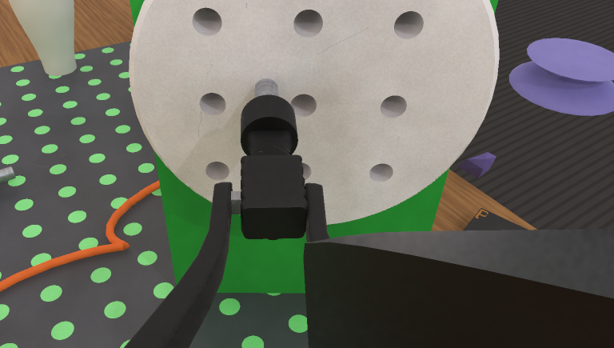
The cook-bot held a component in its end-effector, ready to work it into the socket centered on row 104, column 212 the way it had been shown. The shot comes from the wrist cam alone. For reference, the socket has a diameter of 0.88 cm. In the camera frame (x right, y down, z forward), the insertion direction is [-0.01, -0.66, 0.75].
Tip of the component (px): (266,88)
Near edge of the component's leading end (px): (267,78)
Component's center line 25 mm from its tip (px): (268,132)
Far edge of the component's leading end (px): (264,98)
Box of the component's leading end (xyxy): [254, 78, 278, 98]
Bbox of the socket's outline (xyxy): [199, 92, 226, 115]
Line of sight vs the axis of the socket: 32°
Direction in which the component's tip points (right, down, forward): [-0.05, -0.66, 0.75]
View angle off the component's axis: 30°
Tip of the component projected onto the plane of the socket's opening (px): (266,87)

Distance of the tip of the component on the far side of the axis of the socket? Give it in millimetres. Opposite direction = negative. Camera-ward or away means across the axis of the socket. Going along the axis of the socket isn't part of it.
-8.5

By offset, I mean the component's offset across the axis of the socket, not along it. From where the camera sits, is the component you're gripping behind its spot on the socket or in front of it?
In front

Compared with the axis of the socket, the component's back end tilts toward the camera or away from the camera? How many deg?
0°

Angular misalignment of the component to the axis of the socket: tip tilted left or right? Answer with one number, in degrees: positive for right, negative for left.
-2
